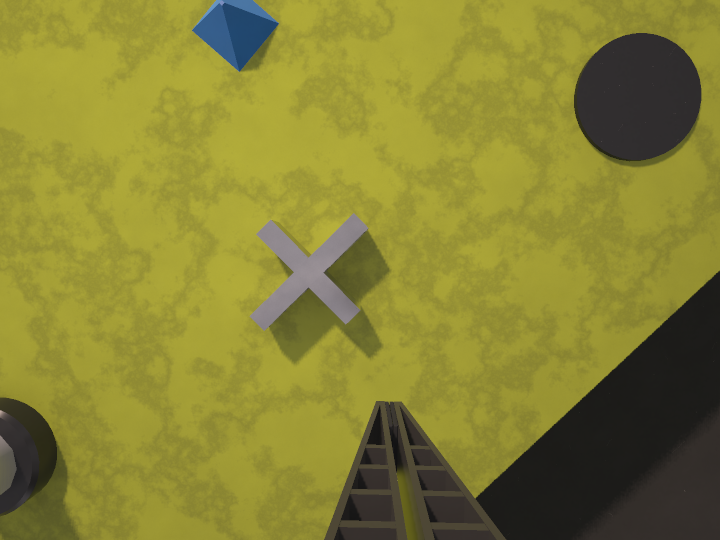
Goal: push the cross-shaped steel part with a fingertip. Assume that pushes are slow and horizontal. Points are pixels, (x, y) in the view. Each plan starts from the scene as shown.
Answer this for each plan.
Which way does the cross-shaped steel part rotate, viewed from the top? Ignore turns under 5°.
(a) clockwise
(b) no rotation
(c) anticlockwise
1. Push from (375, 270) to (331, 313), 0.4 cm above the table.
a
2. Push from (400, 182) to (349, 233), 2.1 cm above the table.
b
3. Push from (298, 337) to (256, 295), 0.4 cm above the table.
a
